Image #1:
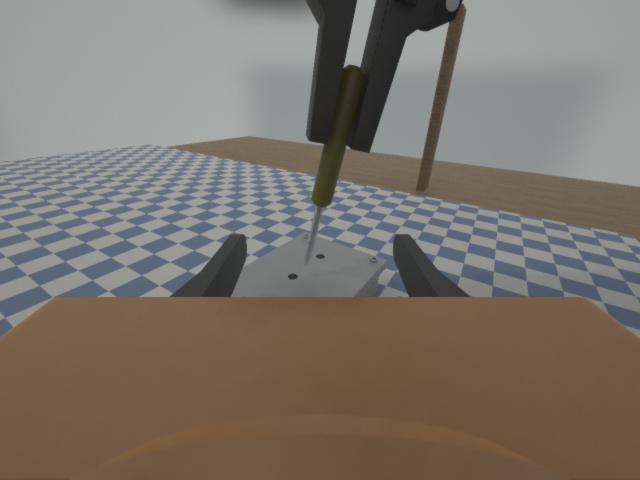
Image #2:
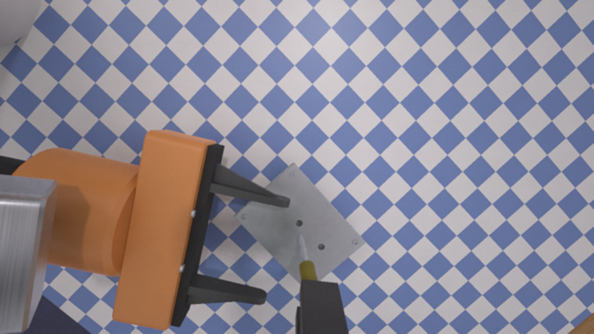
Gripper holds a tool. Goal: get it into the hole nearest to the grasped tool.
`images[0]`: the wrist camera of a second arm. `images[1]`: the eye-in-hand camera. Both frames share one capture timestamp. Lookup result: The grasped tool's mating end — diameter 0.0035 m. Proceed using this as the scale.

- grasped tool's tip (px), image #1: (305, 265)
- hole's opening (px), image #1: (292, 276)
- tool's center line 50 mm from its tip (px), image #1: (330, 162)
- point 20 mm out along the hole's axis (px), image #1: (292, 240)
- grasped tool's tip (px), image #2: (300, 234)
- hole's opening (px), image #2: (299, 223)
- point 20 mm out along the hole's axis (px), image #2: (300, 233)
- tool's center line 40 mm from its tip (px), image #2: (308, 275)
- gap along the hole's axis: 5.2 mm
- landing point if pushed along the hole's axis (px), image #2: (300, 231)
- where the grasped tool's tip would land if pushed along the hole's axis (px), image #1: (305, 274)

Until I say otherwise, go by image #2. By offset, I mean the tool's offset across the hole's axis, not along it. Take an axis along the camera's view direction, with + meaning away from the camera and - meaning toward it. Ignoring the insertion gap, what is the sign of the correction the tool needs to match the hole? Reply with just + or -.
-

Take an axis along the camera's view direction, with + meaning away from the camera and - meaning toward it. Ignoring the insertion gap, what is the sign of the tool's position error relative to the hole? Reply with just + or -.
+

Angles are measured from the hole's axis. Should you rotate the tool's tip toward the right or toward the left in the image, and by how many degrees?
Toward the right, 3°

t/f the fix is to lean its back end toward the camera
true

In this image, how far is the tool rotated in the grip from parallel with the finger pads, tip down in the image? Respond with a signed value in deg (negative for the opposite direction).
-3
